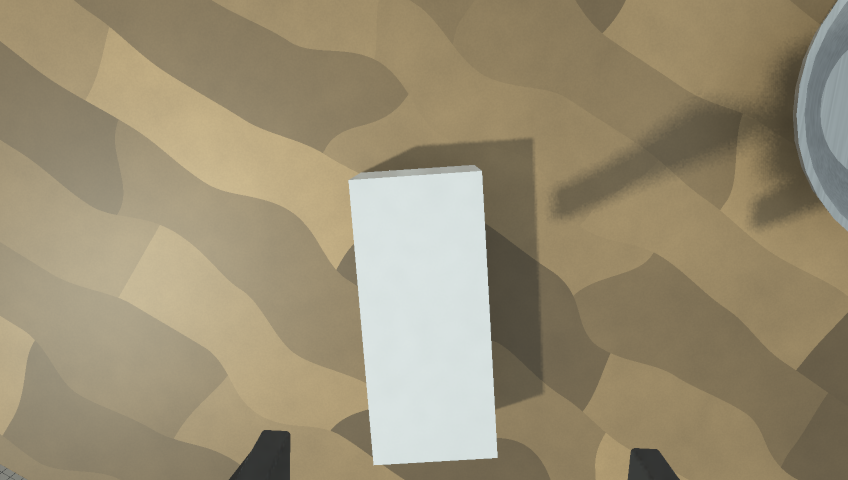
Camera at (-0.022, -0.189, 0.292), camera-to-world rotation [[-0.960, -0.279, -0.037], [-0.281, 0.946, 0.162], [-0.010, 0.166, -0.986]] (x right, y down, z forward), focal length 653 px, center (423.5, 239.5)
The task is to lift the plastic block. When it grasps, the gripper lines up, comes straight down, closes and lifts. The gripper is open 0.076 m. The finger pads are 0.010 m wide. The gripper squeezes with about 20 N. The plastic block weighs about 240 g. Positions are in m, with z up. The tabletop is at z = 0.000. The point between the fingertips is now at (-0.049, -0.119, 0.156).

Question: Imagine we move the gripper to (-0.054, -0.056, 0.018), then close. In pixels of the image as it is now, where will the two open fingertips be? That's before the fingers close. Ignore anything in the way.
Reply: (330, 434) and (500, 442)

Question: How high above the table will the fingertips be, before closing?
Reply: 0.018 m

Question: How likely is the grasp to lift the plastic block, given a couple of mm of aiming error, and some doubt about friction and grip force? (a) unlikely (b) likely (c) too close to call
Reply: c

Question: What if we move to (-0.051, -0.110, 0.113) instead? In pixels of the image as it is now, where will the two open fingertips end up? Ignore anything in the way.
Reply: (317, 415) and (577, 427)

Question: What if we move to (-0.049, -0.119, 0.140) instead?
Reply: (303, 425) and (608, 440)

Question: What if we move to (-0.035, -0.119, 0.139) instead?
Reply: (250, 411) and (554, 425)

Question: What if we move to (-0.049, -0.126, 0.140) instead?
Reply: (310, 400) and (617, 415)

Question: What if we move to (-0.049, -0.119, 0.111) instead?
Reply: (323, 381) and (581, 393)
